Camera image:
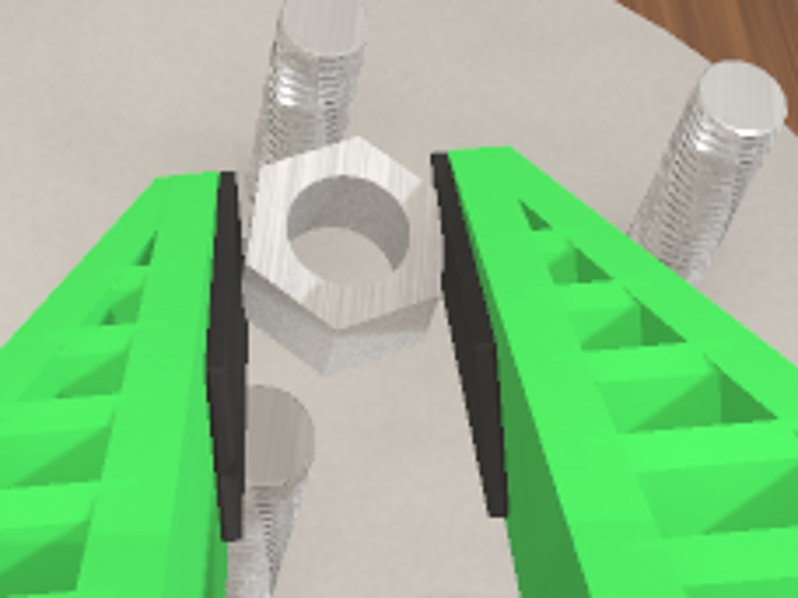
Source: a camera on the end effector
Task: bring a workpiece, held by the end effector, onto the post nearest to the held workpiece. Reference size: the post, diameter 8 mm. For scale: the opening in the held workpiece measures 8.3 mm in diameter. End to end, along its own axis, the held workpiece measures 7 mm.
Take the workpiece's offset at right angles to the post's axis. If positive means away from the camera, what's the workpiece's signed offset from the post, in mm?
+6.0 mm
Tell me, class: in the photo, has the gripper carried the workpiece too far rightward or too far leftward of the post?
It has carried it too far rightward.
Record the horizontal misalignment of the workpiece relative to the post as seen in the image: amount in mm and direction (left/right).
2.2 mm right
